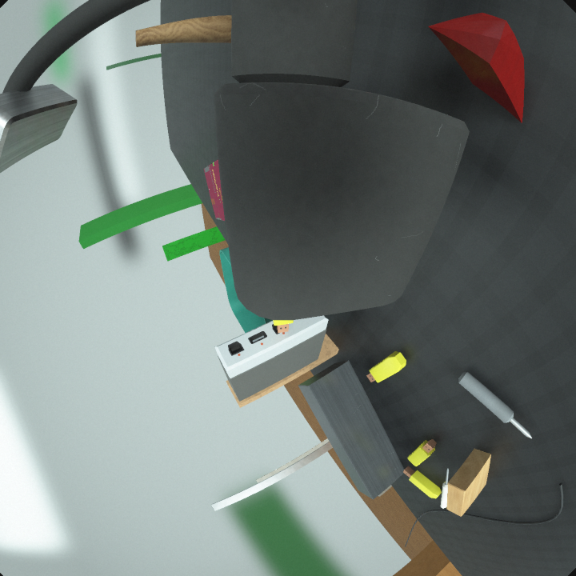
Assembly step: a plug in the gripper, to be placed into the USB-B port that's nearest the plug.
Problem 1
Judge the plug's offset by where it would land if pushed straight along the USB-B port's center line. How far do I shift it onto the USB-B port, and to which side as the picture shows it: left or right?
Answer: 3 mm to the left
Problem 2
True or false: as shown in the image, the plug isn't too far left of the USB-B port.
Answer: True
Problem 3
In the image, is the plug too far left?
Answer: No
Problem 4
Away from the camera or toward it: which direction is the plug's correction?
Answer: Away from the camera.
